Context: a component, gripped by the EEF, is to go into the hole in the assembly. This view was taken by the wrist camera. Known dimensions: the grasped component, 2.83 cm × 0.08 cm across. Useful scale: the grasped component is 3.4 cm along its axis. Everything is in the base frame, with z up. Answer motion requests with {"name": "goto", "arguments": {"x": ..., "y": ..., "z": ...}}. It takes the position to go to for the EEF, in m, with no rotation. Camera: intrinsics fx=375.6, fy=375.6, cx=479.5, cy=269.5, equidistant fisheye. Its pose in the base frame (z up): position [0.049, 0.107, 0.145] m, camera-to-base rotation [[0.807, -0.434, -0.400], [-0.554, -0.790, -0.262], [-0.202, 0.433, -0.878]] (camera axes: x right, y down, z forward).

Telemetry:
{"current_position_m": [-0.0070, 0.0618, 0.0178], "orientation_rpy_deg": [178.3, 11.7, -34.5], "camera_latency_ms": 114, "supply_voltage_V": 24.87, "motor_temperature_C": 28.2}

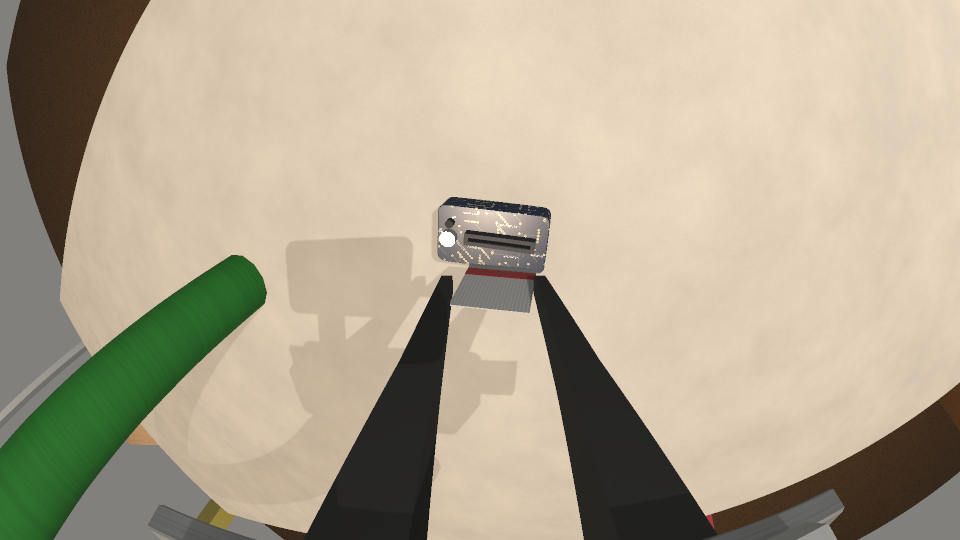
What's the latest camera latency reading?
114 ms
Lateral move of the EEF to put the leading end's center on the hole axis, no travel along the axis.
{"name": "goto", "arguments": {"x": -0.0090, "y": 0.0672, "z": 0.0178}}
